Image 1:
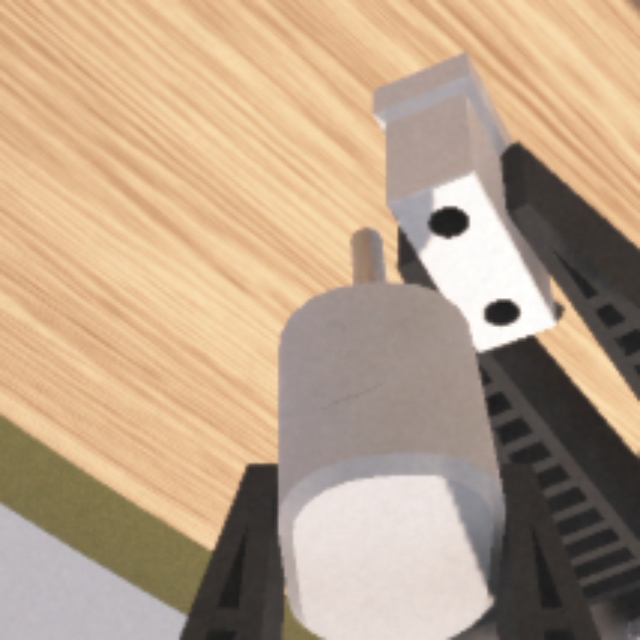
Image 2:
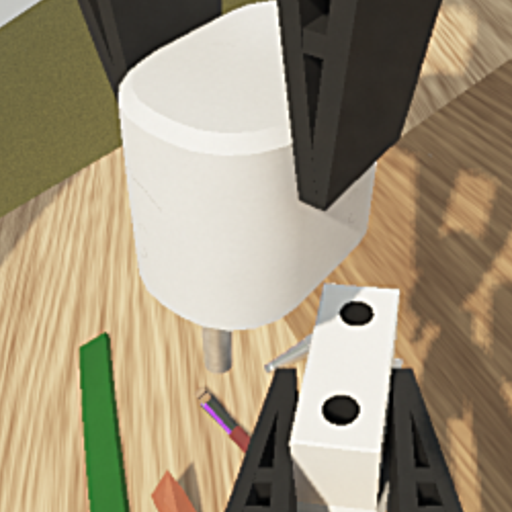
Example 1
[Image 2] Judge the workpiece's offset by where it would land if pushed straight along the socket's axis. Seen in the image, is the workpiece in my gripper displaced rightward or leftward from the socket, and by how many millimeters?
Leftward, 14 mm
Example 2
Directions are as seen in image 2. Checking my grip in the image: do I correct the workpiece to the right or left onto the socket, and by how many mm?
Right, 14 mm
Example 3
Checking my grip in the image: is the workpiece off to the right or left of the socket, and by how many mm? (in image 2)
Left, 14 mm
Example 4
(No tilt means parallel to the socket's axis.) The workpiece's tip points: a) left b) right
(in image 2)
a
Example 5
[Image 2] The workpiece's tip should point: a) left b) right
b
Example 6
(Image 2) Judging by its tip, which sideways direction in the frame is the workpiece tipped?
Left
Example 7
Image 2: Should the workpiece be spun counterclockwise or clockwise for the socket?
Counterclockwise
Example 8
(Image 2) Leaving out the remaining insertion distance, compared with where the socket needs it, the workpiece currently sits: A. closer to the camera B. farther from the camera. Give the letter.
B
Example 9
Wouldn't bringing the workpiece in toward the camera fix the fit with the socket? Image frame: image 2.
Yes
